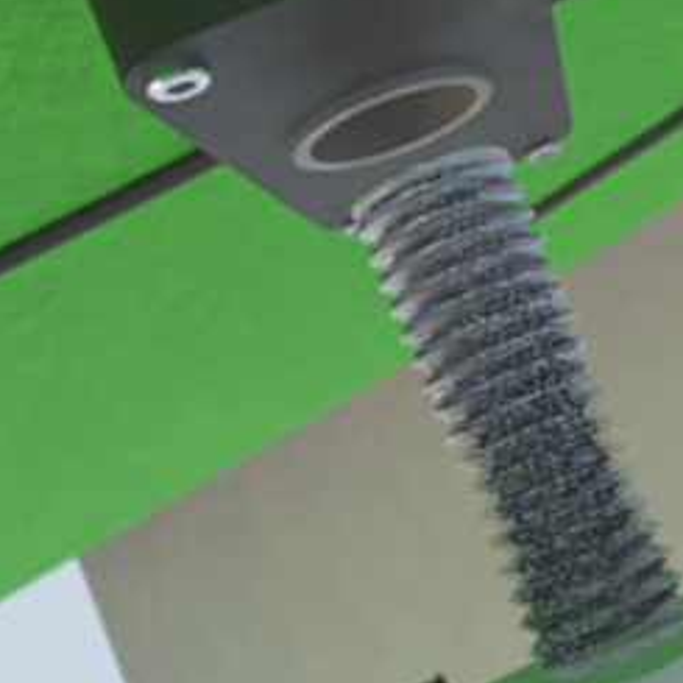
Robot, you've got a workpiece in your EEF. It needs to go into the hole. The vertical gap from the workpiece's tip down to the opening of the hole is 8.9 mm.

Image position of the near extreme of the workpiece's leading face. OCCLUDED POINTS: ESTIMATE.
[421, 161]
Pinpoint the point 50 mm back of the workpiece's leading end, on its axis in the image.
[594, 583]
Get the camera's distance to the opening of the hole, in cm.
16.3 cm
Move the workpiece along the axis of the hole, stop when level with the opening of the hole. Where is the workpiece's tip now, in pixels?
[399, 108]
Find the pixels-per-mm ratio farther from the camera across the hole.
2.4
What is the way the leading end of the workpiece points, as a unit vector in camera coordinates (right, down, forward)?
[-0.38, -0.92, 0.05]
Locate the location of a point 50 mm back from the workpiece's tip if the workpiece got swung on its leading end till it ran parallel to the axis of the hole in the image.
[592, 584]
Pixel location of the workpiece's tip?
[428, 179]
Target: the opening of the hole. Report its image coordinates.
[394, 125]
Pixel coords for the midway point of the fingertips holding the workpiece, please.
[627, 621]
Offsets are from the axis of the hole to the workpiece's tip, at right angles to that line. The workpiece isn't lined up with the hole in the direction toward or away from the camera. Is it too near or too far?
Too near
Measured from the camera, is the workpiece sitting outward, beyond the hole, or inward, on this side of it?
Inward
